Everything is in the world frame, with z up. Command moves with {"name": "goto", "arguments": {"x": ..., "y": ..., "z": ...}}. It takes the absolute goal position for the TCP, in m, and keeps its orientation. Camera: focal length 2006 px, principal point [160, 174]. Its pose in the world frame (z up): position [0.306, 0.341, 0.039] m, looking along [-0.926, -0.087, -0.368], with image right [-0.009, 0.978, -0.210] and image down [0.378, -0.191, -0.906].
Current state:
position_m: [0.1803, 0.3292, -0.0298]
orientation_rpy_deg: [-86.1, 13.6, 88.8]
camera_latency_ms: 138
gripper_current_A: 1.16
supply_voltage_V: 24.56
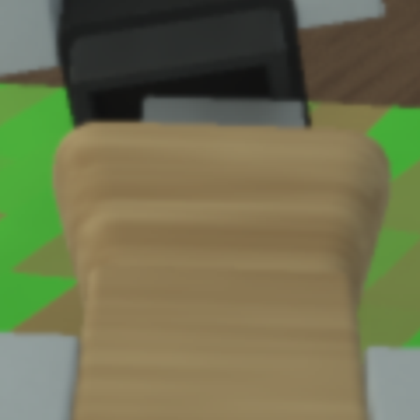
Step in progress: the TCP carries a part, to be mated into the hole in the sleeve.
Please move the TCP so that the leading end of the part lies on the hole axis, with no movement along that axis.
{"name": "goto", "arguments": {"x": 0.1803, "y": 0.3261, "z": -0.0297}}
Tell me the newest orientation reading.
[-86.1, 13.6, 88.8]
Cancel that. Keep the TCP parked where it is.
{"name": "goto", "arguments": {"x": 0.1803, "y": 0.3292, "z": -0.0298}}
